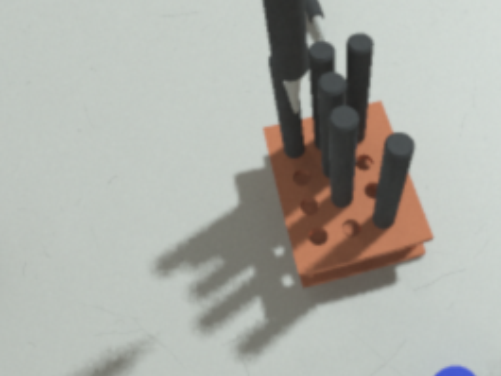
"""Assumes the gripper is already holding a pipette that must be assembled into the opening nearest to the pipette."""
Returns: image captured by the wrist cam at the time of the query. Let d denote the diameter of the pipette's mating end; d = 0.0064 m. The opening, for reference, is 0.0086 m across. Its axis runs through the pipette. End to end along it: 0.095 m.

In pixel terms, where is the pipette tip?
(296, 111)
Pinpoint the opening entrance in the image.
(309, 206)
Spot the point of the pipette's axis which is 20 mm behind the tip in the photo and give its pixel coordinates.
(291, 74)
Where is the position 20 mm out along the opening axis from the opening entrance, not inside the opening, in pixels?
(307, 189)
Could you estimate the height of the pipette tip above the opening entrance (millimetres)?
81.6
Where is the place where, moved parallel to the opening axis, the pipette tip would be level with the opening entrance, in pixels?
(308, 206)
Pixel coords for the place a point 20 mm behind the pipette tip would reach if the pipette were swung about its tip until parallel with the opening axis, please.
(291, 74)
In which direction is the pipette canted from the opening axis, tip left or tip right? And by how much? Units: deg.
0.0°
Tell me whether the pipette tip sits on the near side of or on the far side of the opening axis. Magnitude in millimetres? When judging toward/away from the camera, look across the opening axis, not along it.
0.3 mm to the far side
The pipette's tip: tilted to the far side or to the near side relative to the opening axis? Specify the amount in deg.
0.0°
